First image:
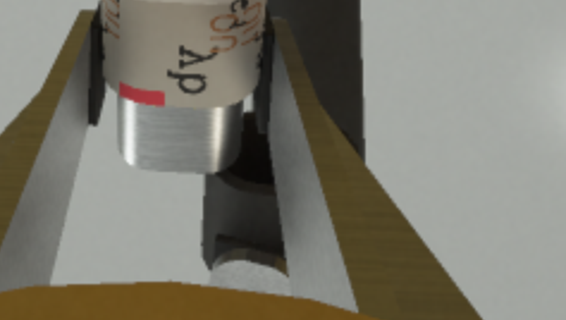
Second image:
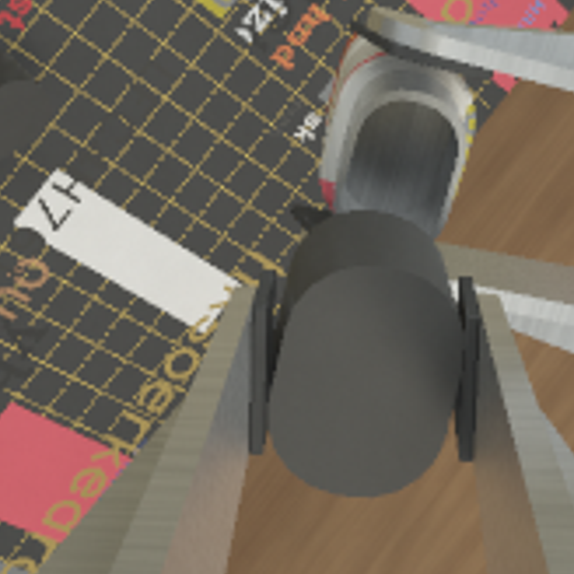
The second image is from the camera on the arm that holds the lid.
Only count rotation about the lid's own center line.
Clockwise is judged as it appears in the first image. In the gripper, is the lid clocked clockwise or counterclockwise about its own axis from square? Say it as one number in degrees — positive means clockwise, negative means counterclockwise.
-11

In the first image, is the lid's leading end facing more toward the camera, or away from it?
toward
